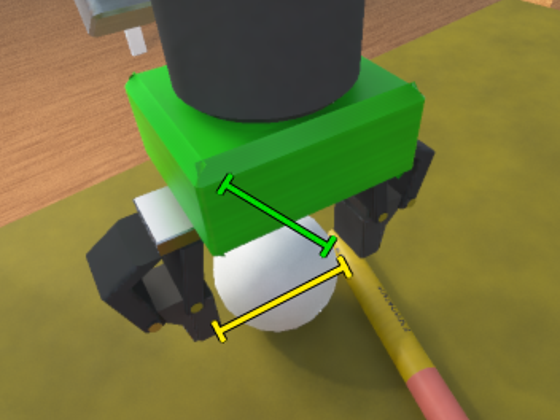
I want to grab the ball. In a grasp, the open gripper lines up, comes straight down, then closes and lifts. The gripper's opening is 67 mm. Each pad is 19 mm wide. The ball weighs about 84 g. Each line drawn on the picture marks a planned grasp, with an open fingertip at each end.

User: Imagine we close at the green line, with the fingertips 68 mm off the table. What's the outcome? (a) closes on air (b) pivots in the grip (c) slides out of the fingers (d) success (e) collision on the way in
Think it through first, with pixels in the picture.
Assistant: Open fingertips: (225, 184) and (328, 246)
Way in: clear.
Between the pads: nothing. They close 4 mm short of it.
Answer: a
